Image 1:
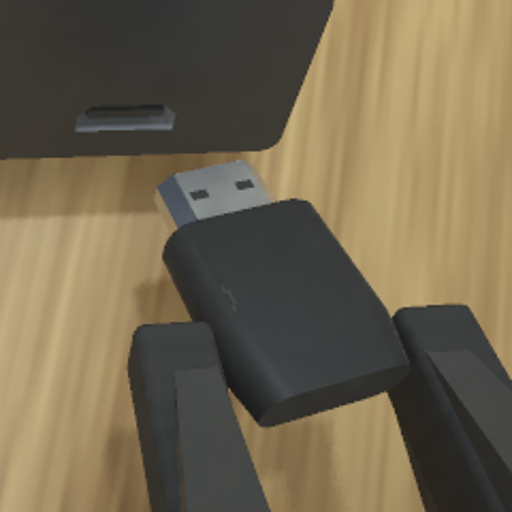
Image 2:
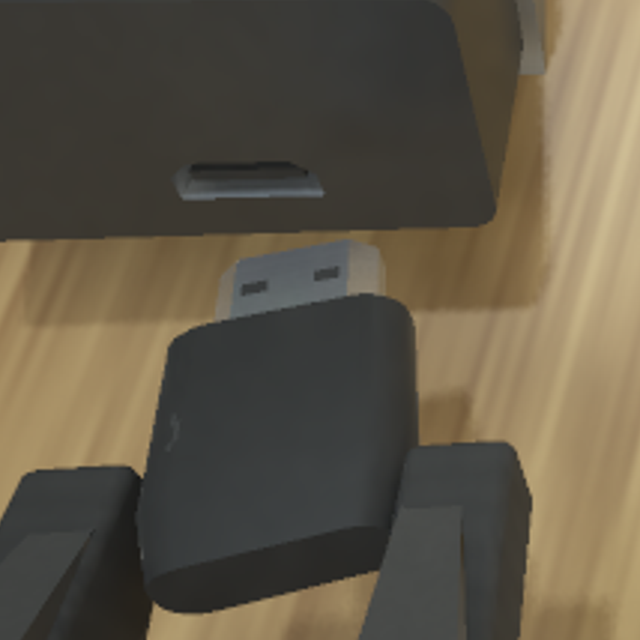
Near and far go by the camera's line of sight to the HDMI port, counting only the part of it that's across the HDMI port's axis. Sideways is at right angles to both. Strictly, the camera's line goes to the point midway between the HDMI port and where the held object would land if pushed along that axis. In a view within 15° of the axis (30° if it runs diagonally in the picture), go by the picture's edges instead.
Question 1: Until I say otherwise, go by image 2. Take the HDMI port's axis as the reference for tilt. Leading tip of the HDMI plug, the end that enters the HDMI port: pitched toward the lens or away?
Away
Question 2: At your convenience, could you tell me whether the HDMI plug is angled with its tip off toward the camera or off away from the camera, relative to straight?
Away
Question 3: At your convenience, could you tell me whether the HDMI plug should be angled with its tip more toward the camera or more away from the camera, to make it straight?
Toward
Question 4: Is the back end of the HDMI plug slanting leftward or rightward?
It slants rightward.
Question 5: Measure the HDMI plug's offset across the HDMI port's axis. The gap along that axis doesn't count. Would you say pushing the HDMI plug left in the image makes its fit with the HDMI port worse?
No
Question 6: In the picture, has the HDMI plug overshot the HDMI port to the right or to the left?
It has overshot to the right.
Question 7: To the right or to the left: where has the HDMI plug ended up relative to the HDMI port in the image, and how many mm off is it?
To the right, 7.4 mm
